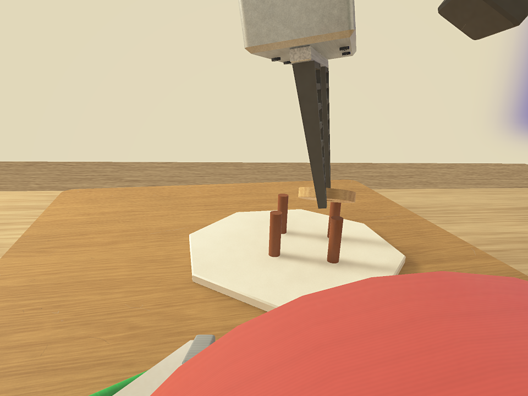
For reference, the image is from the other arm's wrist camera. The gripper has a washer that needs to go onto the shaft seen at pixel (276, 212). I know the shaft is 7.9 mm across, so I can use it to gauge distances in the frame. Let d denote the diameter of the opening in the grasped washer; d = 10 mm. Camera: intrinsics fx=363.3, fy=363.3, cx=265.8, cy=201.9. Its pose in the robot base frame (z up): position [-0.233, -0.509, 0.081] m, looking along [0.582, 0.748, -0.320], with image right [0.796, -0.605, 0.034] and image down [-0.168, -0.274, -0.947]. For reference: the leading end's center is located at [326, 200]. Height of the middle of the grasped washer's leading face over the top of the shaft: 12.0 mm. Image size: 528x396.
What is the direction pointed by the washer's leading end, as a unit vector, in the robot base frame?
[-0.27, -0.24, -0.93]
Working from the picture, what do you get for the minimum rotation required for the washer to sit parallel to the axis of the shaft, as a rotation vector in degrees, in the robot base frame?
[14, -16, 0]
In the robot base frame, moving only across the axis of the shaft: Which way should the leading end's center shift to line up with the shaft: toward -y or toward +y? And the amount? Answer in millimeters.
+y, 24.1 mm
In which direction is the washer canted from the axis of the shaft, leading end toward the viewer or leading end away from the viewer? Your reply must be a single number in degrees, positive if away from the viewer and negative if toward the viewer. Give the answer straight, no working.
-21
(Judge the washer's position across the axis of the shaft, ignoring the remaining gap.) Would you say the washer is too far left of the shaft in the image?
No
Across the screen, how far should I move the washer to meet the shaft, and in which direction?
31.4 mm to the left
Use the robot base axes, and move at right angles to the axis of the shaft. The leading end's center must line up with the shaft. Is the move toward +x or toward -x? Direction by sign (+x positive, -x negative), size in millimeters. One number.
-20.4
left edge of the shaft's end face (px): [270, 212]
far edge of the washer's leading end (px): [324, 201]
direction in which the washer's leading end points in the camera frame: [-0.10, 0.99, -0.04]
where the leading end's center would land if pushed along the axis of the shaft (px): [324, 217]
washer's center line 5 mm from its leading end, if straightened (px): [327, 192]
